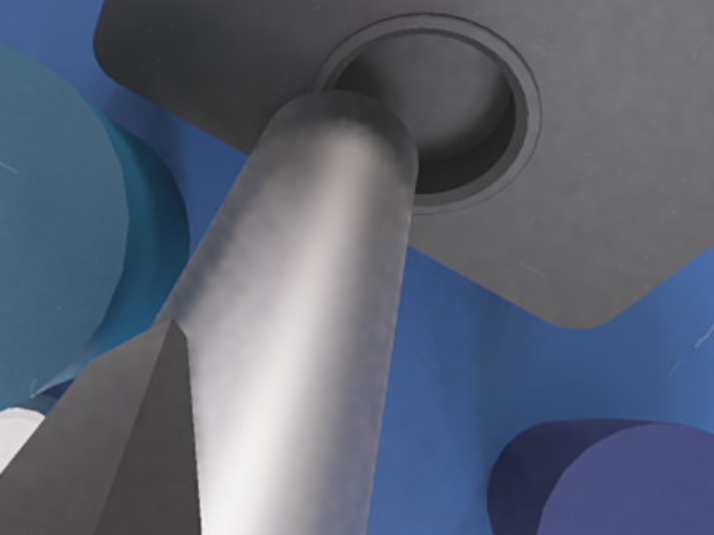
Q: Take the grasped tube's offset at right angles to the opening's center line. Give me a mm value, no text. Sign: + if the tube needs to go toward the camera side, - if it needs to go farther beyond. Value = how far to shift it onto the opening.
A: 13
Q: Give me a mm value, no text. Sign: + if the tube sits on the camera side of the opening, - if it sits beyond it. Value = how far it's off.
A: -13
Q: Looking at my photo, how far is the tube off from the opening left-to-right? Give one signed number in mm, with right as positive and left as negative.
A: -15 mm
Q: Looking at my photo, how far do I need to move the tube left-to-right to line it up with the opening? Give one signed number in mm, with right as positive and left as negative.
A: +15 mm
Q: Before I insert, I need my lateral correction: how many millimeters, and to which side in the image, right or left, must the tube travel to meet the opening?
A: 15 mm, right
